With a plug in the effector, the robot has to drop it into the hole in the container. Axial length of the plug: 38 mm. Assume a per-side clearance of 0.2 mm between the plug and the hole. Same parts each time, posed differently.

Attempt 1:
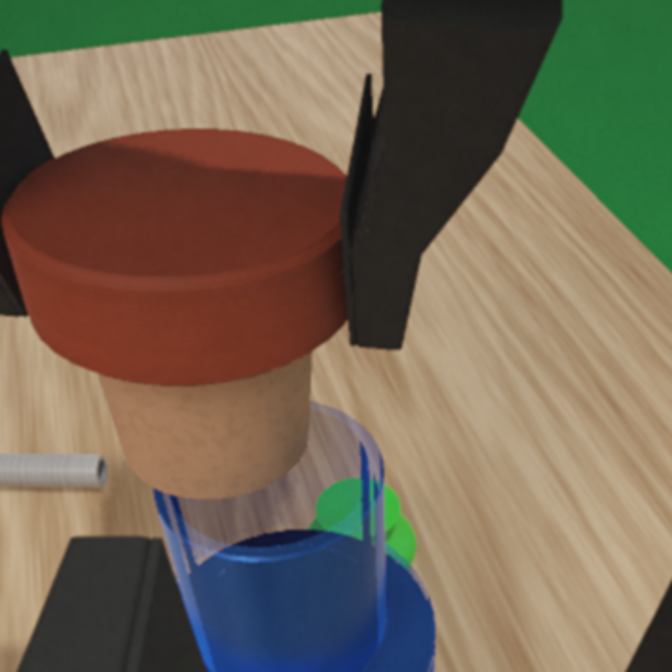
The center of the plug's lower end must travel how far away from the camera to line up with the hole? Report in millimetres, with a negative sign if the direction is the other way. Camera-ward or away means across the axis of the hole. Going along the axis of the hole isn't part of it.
-5.3
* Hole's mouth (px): (269, 470)
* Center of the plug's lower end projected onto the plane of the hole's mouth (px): (221, 454)

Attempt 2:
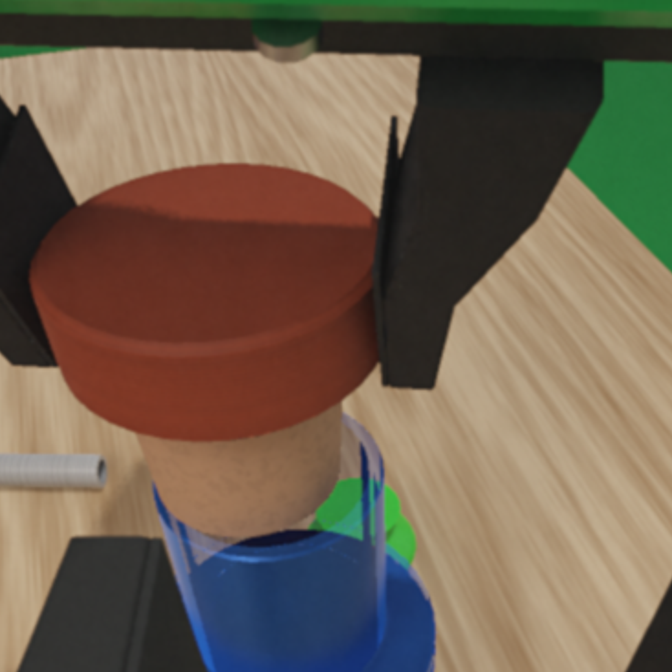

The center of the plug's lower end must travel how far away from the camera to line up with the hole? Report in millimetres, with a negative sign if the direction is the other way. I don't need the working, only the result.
-0.9
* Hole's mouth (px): (269, 470)
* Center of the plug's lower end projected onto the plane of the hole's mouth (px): (249, 469)
